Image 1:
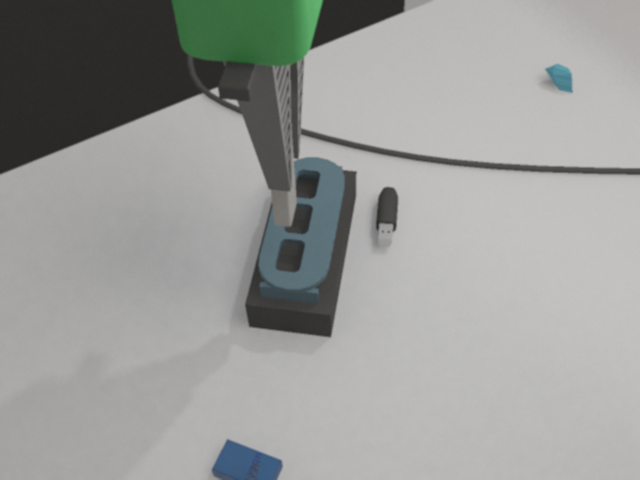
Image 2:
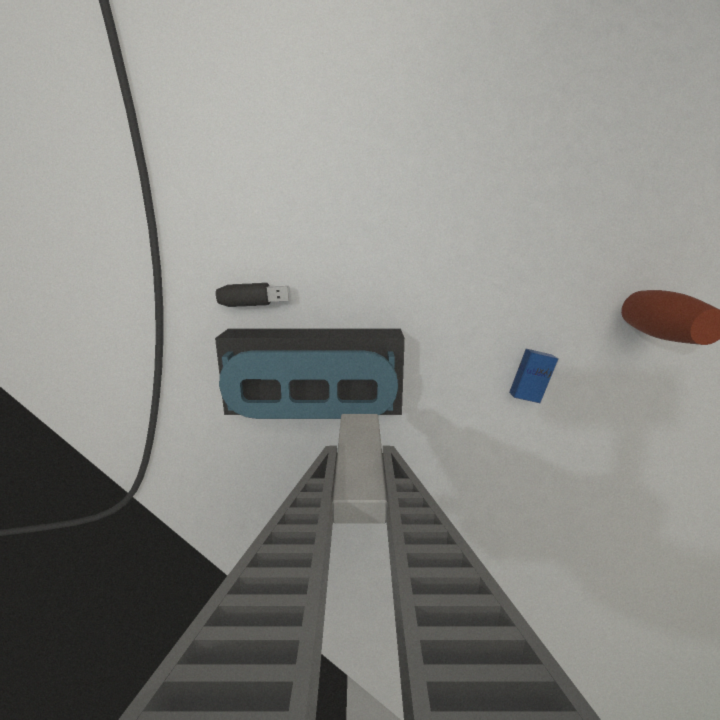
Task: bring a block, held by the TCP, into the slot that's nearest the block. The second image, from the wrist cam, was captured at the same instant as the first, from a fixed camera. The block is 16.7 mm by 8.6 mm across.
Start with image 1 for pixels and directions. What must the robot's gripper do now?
It's lined up and straight, so slide it straight in.
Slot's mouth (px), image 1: (290, 255)
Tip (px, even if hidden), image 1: (285, 213)
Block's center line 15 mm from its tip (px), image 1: (283, 194)
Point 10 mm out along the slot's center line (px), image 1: (289, 244)
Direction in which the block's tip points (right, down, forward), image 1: [0.02, 0.61, 0.79]
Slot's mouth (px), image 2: (357, 391)
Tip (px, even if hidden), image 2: (359, 422)
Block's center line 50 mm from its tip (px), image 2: (359, 490)
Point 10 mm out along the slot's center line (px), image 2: (357, 398)
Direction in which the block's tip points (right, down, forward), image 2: [0.00, -0.31, 0.95]
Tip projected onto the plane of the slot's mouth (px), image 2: (359, 391)
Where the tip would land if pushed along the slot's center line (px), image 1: (289, 257)
